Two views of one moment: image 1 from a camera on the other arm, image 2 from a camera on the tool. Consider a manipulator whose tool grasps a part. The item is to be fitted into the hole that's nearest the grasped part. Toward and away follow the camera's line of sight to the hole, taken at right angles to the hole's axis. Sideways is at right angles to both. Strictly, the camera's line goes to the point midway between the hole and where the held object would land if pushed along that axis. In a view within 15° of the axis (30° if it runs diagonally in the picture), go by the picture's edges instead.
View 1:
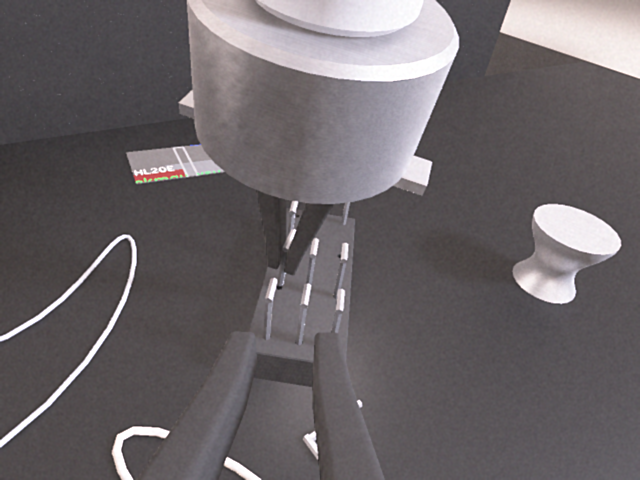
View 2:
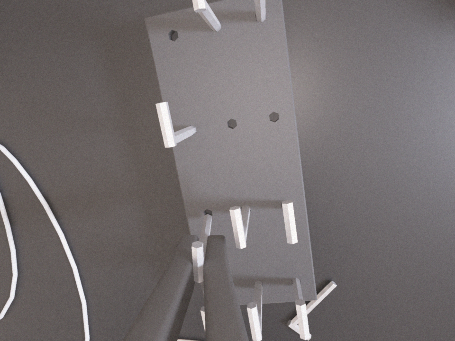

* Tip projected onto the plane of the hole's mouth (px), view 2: x=209, y=214

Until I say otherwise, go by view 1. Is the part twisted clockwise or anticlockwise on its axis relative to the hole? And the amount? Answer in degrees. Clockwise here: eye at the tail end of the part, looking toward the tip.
Can't tell exactly from this view: somewhere between 20° clockwise and 9° anticlockwise. I'd look again from closer, or from another side.
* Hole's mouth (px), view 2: x=207, y=213
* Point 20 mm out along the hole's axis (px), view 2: x=197, y=233
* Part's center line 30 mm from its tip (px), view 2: x=200, y=266

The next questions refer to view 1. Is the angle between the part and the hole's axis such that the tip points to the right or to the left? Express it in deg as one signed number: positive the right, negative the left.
-3
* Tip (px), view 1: x=280, y=283
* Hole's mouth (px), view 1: x=279, y=287
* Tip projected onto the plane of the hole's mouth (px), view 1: x=279, y=288

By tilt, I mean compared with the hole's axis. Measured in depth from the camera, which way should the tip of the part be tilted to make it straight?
Toward the camera

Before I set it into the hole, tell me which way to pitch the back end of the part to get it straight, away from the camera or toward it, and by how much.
Away from the camera by 11°
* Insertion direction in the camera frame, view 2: [0.12, -0.24, 0.96]
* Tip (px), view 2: x=207, y=217
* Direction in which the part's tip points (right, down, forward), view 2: [0.02, -0.40, 0.91]
